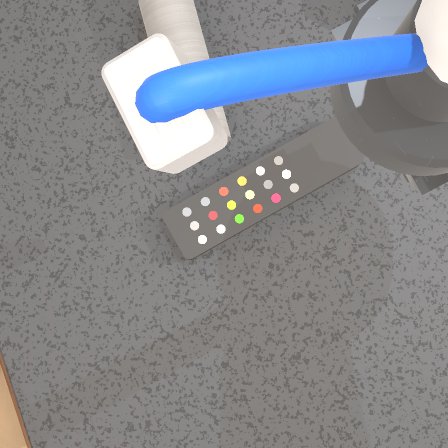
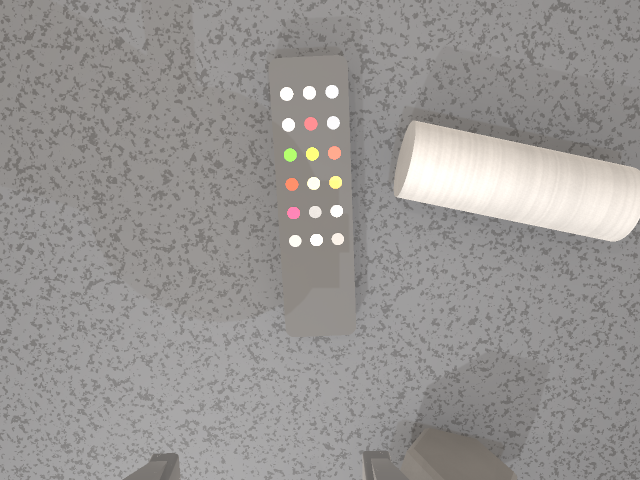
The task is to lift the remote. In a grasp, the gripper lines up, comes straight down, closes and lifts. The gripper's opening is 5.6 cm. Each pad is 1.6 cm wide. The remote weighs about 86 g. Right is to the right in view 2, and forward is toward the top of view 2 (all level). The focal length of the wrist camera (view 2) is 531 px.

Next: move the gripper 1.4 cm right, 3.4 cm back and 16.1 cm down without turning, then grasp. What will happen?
The fingers miss it, and close on air.

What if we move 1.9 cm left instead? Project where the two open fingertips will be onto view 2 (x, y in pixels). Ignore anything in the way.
[120, 479] and [301, 477]

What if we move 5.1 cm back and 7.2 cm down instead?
[227, 470] and [348, 468]

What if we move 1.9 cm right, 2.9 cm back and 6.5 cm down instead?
[265, 437] and [392, 436]

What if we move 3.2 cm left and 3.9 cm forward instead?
[65, 362] and [256, 360]

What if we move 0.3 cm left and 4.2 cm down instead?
[200, 405] and [345, 404]
